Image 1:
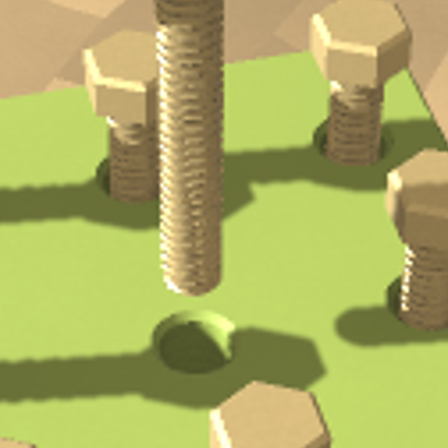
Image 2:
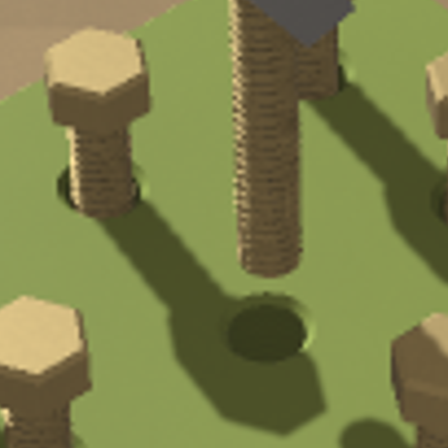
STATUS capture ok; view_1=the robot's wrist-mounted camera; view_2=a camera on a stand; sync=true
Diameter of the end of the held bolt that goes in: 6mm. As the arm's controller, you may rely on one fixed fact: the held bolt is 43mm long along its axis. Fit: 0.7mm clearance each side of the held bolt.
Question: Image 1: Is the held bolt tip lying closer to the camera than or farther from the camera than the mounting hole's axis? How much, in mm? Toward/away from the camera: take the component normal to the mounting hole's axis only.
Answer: 0.5 mm farther
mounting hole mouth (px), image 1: (195, 341)
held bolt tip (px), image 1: (192, 276)
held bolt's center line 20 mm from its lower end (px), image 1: (190, 119)
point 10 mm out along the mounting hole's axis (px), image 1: (195, 270)
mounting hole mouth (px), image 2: (266, 327)
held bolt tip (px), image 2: (269, 257)
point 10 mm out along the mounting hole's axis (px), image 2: (265, 250)
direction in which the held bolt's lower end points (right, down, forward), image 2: [0.04, 0.79, 0.61]
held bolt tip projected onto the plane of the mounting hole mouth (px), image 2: (270, 323)
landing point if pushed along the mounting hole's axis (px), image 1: (192, 337)
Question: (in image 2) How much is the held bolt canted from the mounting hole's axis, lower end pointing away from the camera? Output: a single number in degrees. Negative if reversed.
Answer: -1
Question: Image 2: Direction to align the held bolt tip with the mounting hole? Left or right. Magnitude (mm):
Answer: 0.4 mm left
